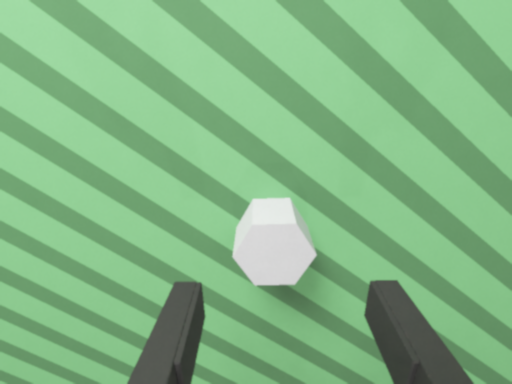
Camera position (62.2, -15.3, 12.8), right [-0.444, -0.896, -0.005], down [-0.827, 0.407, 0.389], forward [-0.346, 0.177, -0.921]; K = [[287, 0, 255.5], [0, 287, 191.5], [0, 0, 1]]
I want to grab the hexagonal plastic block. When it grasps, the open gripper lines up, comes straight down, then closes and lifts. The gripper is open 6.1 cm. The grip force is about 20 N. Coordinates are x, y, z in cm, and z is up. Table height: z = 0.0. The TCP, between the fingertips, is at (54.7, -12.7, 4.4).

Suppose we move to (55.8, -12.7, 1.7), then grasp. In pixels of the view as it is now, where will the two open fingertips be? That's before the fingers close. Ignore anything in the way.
(202, 237) and (338, 235)

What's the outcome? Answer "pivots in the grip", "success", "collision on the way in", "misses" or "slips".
success

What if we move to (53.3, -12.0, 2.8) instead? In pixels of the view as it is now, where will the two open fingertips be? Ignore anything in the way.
(213, 301) and (350, 300)

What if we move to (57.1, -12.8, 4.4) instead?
(172, 249) and (348, 248)

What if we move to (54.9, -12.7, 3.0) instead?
(207, 271) and (353, 270)

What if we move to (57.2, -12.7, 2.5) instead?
(180, 223) and (331, 221)
